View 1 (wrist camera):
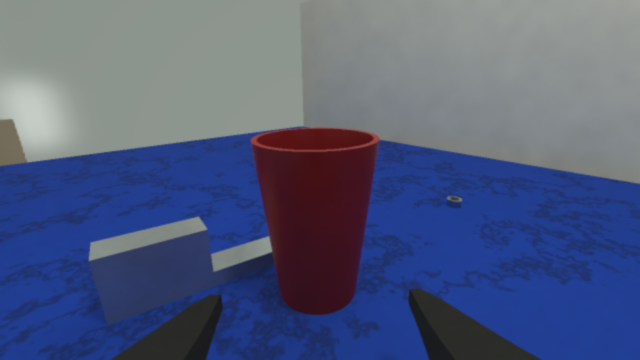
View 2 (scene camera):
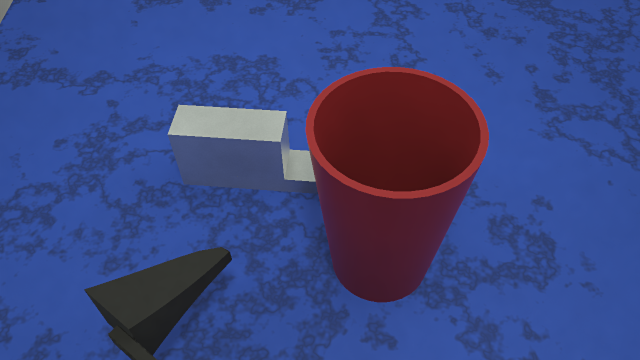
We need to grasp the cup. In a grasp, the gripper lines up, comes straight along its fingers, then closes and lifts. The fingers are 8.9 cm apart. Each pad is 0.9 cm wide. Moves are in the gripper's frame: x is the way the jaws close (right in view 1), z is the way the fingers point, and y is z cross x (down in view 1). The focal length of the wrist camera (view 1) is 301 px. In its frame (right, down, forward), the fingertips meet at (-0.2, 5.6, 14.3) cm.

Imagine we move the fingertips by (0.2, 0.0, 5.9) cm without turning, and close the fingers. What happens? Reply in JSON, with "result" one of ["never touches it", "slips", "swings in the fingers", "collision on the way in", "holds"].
{"result": "holds"}

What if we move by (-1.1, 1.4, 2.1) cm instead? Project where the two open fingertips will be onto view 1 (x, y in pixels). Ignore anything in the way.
(215, 295) and (376, 290)

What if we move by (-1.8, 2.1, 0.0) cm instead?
(190, 336) and (369, 330)

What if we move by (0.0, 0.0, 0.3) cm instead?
(224, 295) and (406, 290)
